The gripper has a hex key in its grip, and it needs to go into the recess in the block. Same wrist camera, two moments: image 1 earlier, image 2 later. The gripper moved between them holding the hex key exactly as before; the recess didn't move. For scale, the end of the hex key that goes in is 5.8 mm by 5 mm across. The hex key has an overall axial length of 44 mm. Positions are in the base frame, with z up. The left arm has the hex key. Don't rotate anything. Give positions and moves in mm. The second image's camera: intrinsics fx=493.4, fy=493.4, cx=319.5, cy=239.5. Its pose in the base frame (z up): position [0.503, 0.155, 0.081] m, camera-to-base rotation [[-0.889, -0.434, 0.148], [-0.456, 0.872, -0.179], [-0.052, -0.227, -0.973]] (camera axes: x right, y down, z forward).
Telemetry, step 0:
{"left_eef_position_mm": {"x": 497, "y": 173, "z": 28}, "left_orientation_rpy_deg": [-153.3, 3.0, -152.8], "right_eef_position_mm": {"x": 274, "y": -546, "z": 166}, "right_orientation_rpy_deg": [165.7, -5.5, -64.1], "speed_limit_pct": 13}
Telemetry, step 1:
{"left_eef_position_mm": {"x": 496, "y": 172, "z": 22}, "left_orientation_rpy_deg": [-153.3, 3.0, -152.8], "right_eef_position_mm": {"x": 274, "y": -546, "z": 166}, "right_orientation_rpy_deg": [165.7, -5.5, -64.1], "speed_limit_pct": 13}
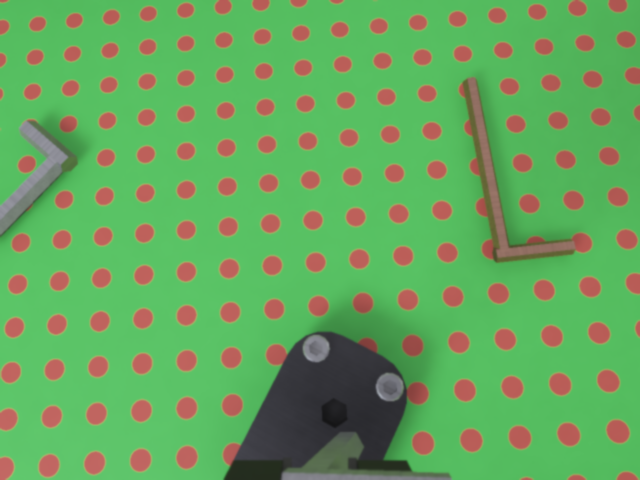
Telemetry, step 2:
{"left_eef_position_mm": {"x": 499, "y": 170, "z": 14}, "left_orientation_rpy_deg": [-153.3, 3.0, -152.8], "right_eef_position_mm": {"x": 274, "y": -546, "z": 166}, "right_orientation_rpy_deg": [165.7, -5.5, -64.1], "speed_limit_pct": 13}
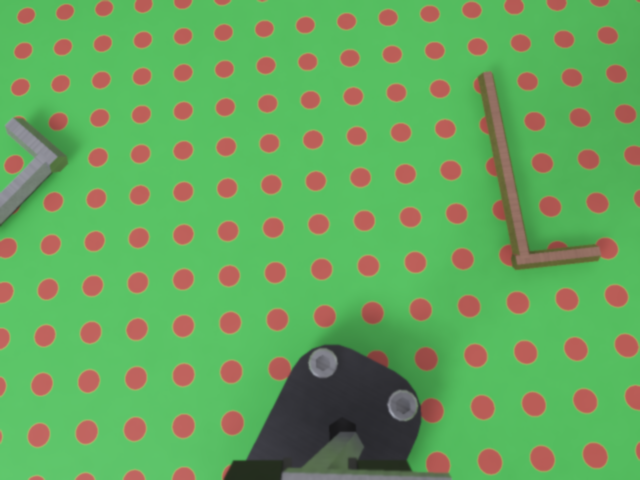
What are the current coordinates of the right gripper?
{"x": 274, "y": -546, "z": 166}
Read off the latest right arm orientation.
[165.7, -5.5, -64.1]
